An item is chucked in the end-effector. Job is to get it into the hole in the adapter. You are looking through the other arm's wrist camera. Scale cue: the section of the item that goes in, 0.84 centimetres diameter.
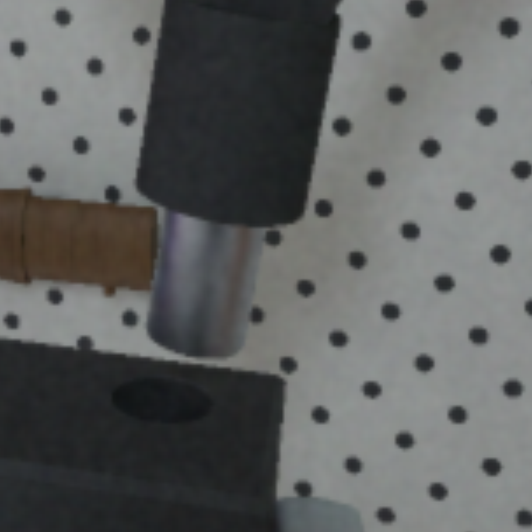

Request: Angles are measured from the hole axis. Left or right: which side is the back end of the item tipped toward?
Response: Right

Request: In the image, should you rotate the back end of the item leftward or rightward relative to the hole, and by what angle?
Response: Leftward, 5°

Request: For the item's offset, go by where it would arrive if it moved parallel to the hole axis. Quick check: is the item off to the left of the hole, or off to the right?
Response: It's off to the right.

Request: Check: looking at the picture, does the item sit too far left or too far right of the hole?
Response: Too far right
